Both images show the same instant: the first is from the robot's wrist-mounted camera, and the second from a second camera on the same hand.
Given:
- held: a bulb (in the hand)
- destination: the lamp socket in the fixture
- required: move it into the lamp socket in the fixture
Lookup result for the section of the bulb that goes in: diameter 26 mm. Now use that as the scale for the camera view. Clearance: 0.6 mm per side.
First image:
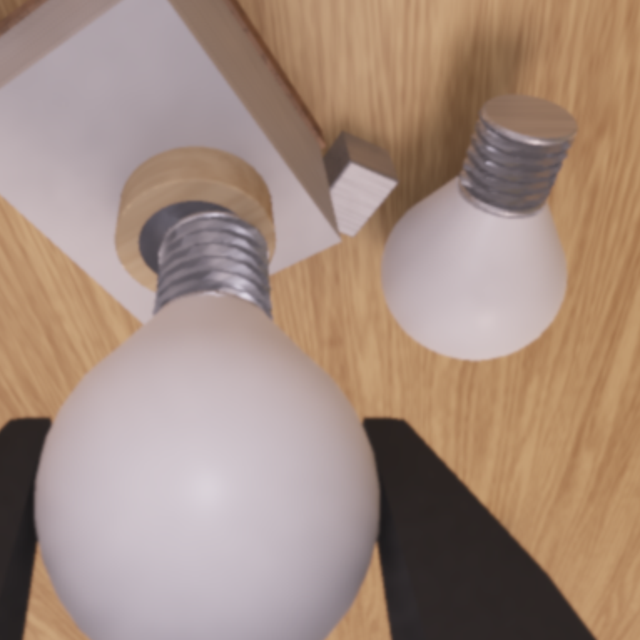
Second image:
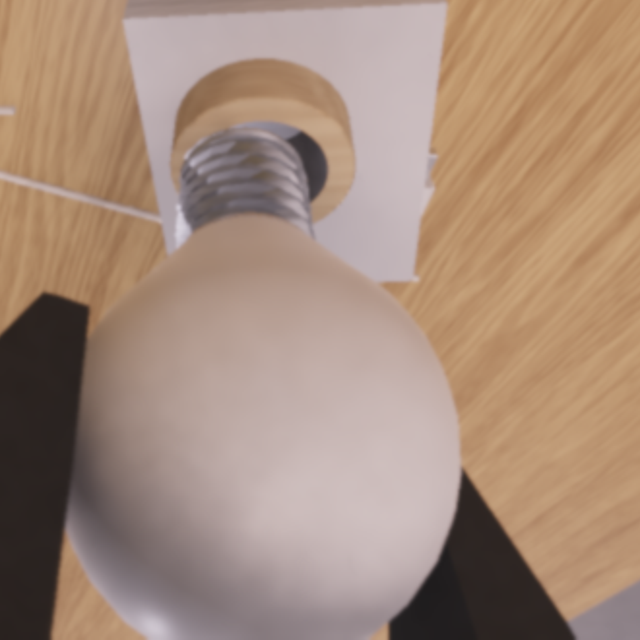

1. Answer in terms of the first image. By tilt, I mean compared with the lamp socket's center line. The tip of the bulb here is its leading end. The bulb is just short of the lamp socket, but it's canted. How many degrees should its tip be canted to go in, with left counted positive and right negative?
+1.6°

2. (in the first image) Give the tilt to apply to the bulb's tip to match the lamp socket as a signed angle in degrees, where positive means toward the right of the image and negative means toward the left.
-1.6°

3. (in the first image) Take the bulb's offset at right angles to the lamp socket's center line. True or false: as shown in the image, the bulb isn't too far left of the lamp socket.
True

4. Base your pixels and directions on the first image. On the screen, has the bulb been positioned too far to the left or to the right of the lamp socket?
It has been positioned too far to the right.

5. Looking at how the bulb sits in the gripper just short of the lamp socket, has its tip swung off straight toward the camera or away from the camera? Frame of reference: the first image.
Its tip has swung 2.5° toward the camera.

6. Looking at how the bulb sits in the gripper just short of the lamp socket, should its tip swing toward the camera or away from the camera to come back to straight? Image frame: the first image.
Its tip should swing 2.5° away from the camera.

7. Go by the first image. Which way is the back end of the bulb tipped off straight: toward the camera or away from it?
The back end is tipped away from the camera.

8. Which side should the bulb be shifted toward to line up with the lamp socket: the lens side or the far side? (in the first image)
the far side

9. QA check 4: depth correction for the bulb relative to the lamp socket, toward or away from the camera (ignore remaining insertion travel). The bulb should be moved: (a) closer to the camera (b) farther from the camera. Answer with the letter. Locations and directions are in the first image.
b

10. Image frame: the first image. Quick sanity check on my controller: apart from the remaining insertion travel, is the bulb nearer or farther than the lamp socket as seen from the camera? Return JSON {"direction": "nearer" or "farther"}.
{"direction": "nearer"}
